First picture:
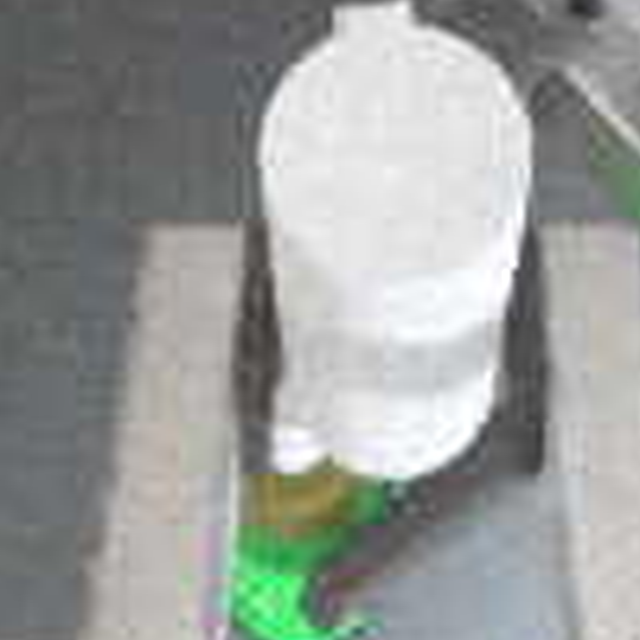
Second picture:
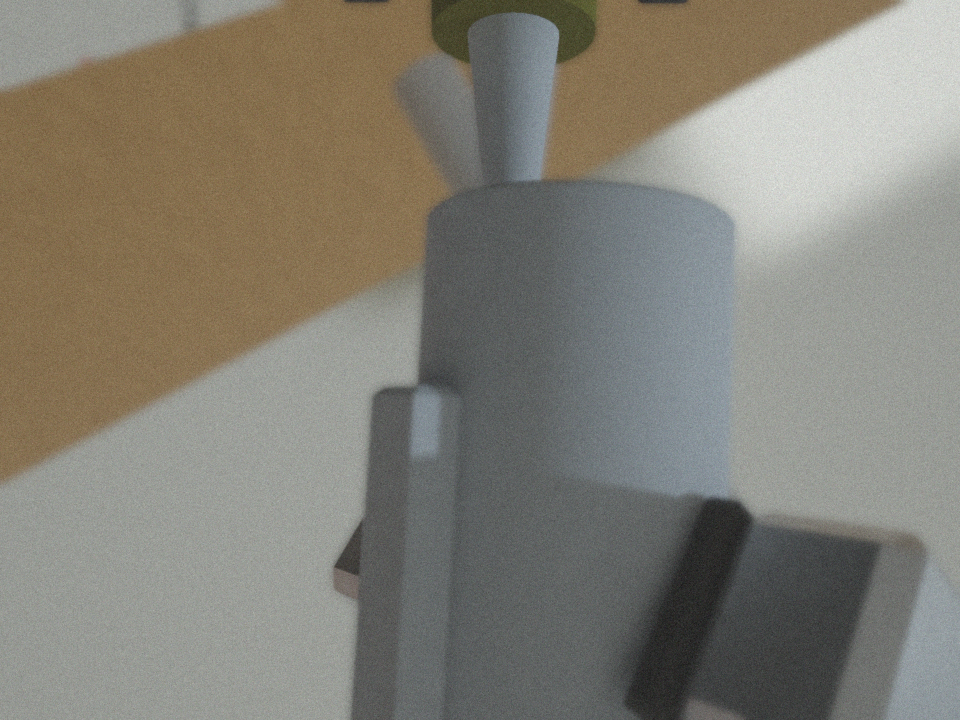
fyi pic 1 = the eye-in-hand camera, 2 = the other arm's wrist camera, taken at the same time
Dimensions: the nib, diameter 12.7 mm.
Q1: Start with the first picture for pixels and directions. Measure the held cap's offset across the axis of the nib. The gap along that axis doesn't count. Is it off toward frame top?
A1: Yes
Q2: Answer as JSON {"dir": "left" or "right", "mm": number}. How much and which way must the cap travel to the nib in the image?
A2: {"dir": "left", "mm": 8}
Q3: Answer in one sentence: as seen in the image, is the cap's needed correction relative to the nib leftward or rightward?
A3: Its needed correction is leftward.
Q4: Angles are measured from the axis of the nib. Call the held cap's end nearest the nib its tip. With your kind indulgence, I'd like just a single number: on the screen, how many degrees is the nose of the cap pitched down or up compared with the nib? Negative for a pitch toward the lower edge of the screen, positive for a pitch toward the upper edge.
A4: -2°
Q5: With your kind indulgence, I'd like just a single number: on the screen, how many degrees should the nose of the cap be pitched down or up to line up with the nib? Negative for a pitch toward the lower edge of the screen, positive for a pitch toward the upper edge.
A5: +2°
